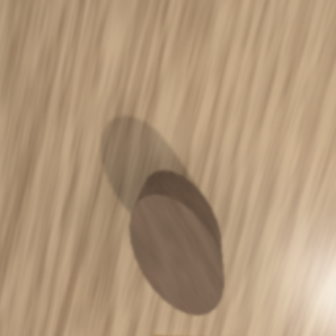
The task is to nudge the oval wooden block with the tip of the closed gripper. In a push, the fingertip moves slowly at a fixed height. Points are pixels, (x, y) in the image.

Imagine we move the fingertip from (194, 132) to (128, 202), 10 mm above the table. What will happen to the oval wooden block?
It slides, and turns counterclockwise by about 35° (seen from above).
